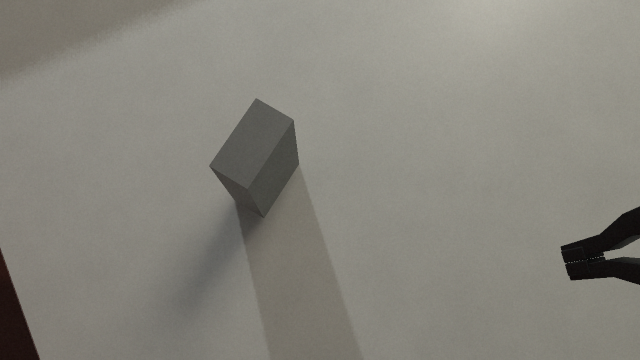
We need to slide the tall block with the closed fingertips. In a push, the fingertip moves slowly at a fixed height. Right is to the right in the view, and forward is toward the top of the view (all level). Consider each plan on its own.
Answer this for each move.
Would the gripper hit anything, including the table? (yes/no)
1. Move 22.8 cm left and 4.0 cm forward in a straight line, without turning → no
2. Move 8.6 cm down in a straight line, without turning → no
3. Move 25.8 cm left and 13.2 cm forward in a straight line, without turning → no
